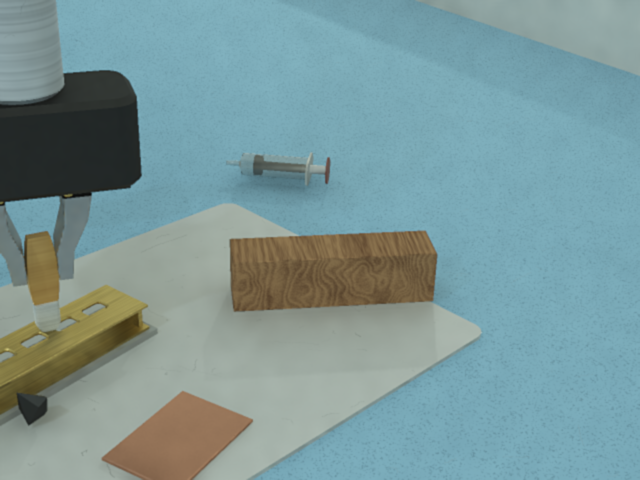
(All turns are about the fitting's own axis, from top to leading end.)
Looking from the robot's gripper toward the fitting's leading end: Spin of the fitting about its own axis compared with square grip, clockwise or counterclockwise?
counterclockwise
